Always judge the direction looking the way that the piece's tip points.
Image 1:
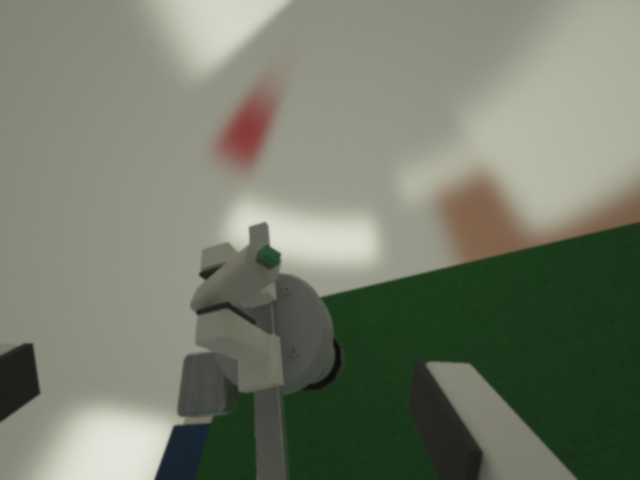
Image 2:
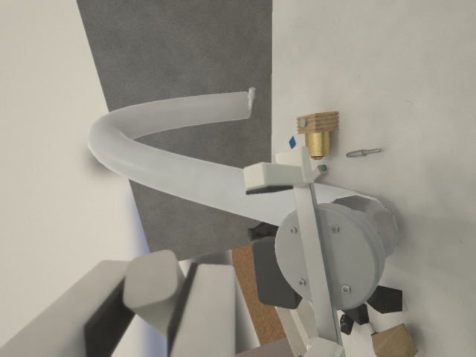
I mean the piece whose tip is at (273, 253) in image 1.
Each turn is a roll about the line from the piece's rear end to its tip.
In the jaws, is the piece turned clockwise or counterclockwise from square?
Counterclockwise

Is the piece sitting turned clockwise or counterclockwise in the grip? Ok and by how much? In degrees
Counterclockwise, 17°

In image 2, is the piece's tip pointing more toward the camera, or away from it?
Away
